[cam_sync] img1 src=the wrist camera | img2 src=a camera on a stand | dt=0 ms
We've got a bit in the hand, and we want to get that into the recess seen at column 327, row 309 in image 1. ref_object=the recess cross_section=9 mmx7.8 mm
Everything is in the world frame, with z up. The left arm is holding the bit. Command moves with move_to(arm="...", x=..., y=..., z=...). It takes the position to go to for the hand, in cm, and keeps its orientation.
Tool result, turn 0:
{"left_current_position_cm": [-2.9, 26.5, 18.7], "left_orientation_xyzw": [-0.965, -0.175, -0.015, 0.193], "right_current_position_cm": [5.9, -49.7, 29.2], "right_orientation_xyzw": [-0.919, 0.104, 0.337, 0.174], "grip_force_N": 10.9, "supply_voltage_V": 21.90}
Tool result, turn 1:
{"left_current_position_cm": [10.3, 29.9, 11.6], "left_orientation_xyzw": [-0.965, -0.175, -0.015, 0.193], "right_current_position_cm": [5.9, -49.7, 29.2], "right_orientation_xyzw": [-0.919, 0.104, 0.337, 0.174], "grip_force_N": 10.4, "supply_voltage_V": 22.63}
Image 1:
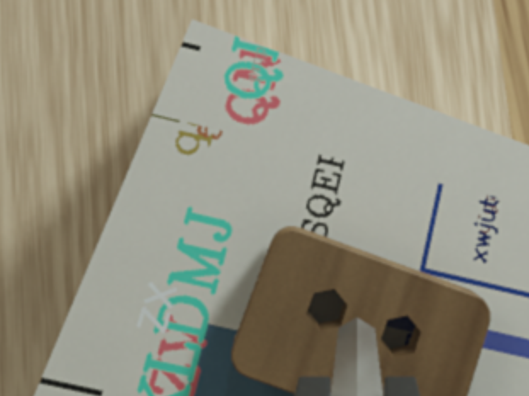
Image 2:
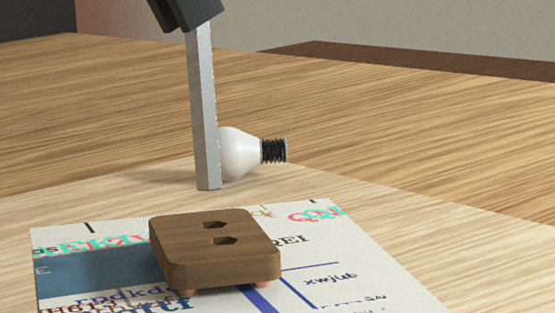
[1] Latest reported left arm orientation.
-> [-0.965, -0.175, -0.015, 0.193]
